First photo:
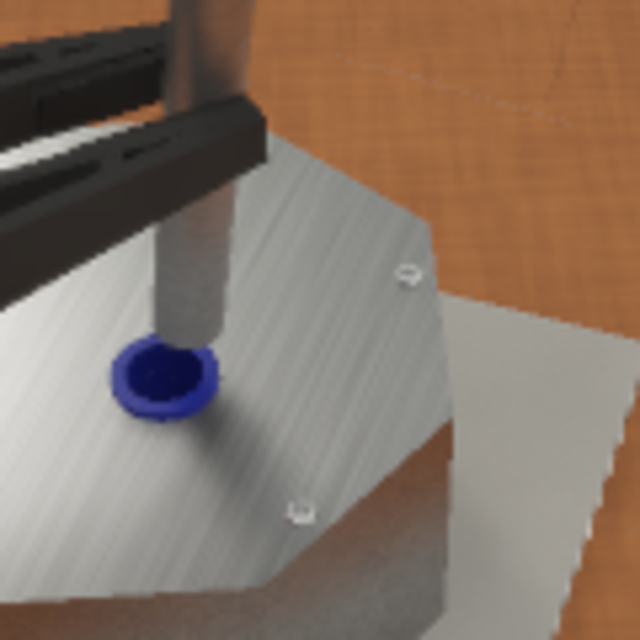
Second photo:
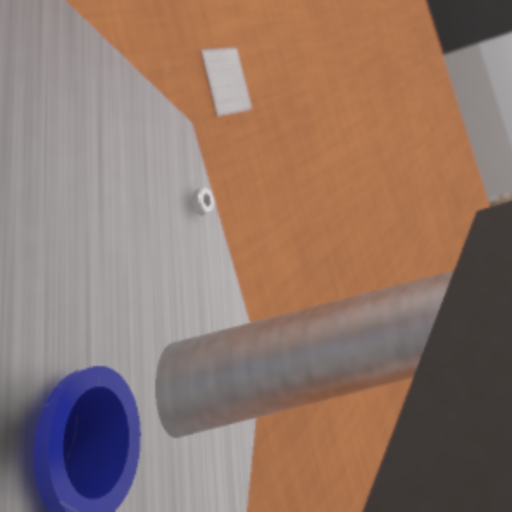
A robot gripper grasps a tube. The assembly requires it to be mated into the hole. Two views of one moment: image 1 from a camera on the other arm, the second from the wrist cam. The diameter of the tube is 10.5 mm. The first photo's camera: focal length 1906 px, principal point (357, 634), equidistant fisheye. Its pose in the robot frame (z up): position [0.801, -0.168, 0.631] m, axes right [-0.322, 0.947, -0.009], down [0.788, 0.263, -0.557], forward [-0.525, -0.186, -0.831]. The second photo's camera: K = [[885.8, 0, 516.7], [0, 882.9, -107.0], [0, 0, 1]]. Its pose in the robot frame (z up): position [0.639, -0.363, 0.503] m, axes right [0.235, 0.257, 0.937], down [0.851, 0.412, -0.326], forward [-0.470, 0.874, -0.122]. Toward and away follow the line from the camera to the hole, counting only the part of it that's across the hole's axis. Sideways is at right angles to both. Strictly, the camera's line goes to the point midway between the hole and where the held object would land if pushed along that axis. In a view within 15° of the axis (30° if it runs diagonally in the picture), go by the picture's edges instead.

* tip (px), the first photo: (188, 321)
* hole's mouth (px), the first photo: (164, 372)
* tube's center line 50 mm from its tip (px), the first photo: (206, 70)
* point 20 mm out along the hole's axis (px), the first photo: (151, 277)
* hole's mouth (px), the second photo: (97, 440)
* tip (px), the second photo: (176, 389)
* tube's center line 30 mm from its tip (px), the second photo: (413, 328)
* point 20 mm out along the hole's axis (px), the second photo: (249, 397)
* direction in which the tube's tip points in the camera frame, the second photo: [-0.97, 0.25, 0.01]
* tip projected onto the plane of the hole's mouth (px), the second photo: (114, 406)
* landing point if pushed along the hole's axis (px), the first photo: (192, 360)
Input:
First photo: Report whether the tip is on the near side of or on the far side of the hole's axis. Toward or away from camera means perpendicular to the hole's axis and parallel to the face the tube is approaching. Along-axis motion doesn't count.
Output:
far side
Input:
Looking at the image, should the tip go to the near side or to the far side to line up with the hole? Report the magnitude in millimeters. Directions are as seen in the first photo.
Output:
near side, 1.5 mm
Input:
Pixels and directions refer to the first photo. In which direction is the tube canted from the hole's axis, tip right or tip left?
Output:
left
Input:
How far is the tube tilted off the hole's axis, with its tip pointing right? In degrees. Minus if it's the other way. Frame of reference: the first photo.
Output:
-6
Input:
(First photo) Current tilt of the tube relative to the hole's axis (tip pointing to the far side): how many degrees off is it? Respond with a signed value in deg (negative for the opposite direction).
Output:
+4
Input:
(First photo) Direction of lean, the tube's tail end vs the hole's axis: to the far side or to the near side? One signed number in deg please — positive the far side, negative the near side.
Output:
-4
